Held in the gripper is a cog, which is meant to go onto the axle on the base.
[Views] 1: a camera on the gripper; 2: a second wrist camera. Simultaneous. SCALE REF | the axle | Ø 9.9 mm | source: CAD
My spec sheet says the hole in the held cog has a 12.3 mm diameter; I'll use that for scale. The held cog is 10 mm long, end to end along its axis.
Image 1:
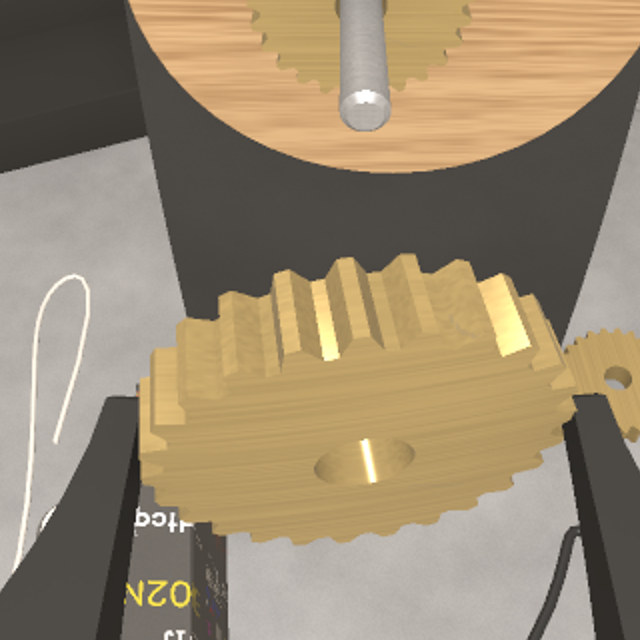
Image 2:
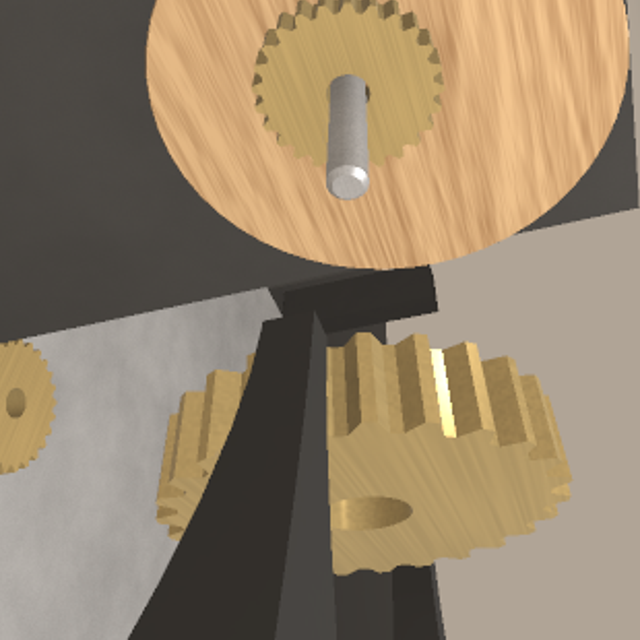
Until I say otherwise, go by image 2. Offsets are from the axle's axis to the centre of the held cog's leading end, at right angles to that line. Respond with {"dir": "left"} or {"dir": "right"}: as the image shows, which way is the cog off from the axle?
{"dir": "right"}

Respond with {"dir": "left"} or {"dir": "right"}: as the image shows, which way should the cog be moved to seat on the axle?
{"dir": "left"}

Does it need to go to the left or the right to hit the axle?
left

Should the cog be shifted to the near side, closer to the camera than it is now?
No

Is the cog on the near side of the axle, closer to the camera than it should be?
Yes

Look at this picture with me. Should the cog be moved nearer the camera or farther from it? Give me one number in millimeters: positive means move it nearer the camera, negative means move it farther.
-4 mm

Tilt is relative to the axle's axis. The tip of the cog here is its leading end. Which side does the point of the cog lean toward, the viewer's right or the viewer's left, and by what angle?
The viewer's left, 3°

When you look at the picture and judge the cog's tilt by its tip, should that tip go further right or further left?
The tip should go further right.

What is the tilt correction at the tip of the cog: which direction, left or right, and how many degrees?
Right, 3°

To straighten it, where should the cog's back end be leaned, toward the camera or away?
It should be leaned toward the camera.

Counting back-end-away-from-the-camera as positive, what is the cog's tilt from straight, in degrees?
8 degrees

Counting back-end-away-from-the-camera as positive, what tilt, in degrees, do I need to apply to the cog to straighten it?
-8 degrees
